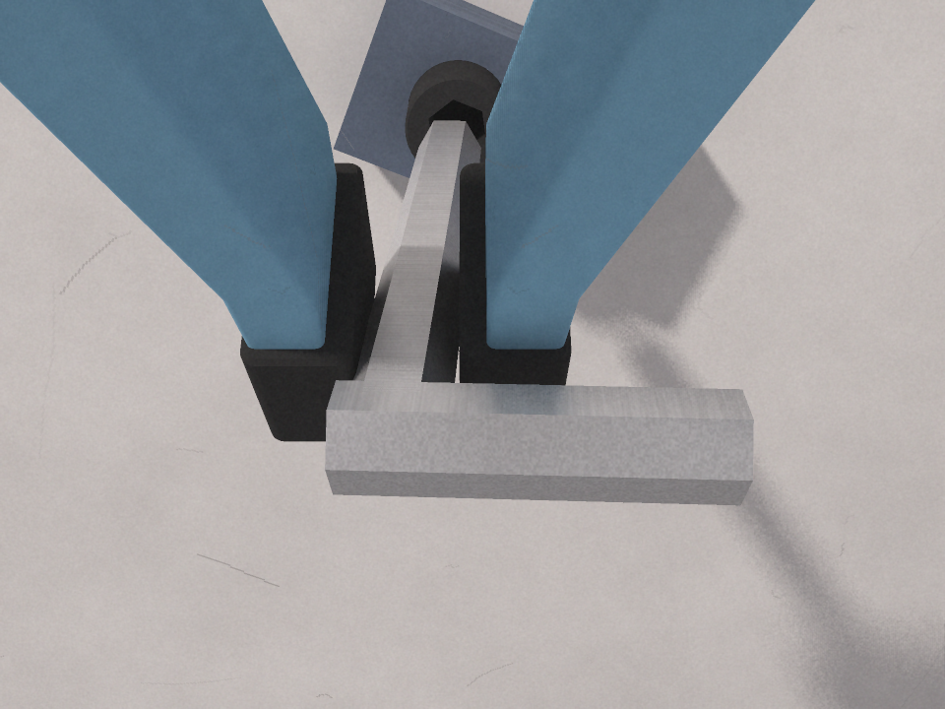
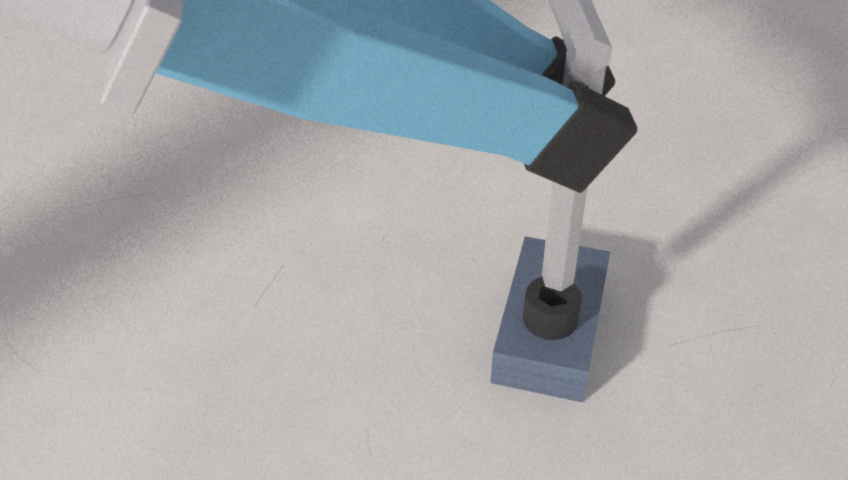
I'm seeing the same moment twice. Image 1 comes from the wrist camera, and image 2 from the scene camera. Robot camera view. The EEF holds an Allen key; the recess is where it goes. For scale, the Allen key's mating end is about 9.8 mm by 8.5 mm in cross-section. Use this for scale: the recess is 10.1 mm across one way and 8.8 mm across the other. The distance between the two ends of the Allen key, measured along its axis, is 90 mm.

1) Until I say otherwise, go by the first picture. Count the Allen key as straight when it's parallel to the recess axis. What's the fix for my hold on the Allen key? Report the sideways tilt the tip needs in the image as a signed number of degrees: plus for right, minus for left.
-3°

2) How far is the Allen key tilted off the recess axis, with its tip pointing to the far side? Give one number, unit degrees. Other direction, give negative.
1

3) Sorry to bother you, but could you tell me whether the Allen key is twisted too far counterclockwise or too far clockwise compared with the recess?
Counterclockwise

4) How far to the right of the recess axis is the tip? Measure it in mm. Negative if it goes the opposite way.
-1.1

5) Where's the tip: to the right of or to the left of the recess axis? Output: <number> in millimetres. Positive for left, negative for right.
1.1
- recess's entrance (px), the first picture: [457, 130]
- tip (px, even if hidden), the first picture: [450, 146]
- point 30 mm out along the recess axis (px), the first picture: [455, 195]
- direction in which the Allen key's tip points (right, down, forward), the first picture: [0.04, -0.47, 0.88]
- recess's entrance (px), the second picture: [553, 294]
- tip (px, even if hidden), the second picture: [557, 280]
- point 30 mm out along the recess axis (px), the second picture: [562, 223]
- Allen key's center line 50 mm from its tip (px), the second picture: [573, 155]
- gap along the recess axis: 7.7 mm
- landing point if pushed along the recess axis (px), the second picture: [555, 297]
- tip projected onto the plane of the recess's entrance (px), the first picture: [450, 131]
